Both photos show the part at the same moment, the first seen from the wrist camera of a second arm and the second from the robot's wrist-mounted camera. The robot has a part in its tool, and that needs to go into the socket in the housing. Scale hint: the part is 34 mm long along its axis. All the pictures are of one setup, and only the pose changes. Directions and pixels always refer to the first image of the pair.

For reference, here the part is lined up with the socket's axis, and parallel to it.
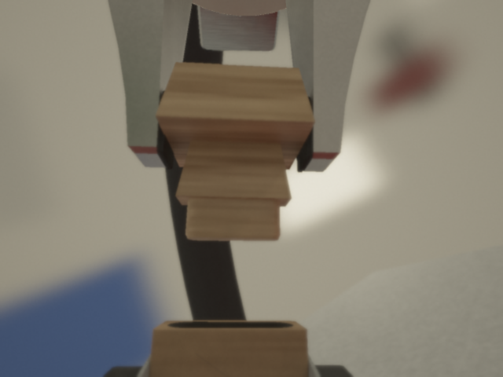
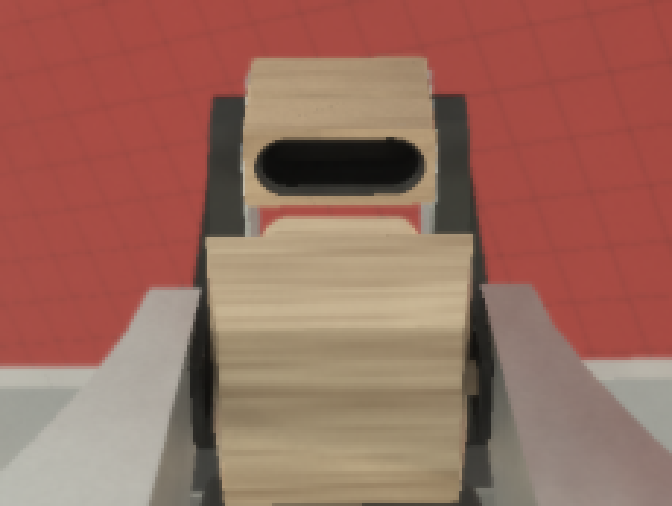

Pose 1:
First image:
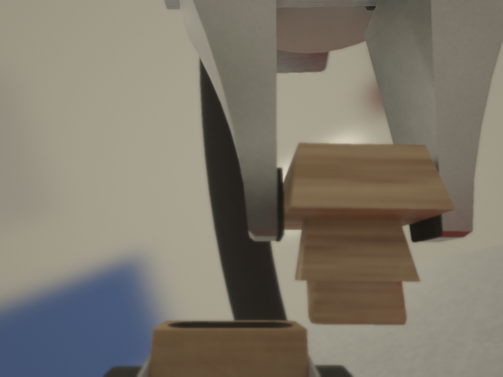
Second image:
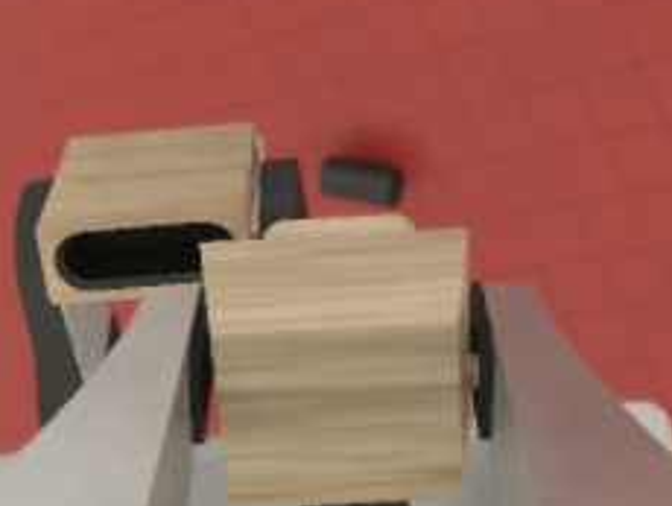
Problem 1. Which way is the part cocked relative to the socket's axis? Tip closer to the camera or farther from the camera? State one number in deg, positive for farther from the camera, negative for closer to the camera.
0
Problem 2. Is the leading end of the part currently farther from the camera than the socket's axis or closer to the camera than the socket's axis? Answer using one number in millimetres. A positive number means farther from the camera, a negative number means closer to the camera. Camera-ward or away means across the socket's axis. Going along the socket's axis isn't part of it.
5.9
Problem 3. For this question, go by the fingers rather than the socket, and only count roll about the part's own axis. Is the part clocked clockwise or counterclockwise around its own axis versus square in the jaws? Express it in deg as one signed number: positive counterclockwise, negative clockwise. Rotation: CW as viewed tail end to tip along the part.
3
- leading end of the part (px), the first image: [357, 323]

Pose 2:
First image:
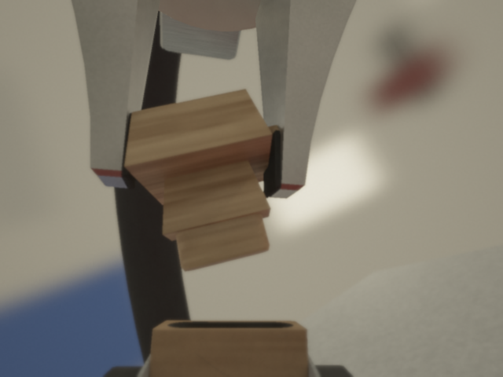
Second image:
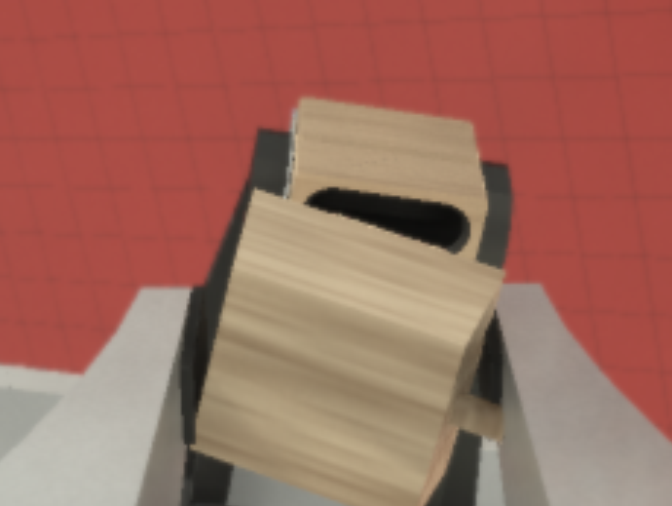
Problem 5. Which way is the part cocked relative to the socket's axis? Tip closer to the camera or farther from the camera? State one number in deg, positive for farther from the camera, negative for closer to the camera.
-4
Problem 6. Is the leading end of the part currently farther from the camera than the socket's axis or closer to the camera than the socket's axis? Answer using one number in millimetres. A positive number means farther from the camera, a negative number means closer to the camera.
4.2
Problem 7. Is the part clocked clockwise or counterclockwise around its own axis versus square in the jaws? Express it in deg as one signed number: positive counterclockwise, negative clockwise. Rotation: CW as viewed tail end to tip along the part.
-14
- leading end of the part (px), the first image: [227, 260]

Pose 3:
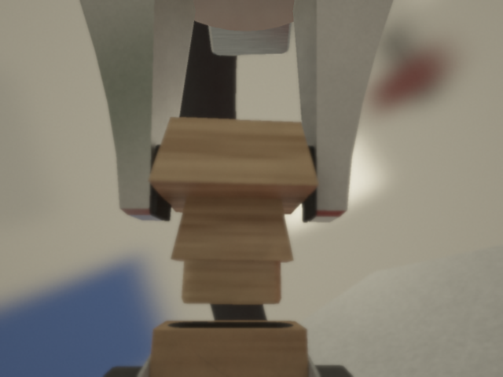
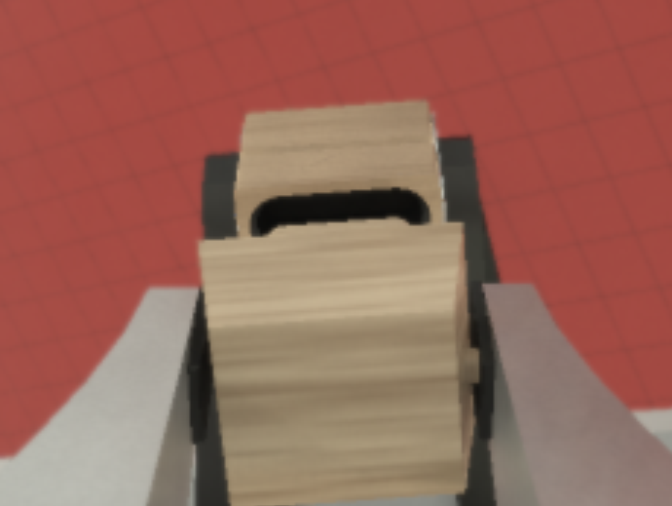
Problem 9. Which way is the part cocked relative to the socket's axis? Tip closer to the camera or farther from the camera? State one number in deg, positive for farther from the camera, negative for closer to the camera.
0
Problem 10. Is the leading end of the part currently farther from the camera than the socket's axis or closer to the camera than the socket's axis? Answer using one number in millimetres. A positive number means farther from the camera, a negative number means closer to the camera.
0.1
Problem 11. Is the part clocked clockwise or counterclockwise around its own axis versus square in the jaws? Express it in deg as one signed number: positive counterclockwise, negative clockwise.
4
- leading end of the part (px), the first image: [231, 303]
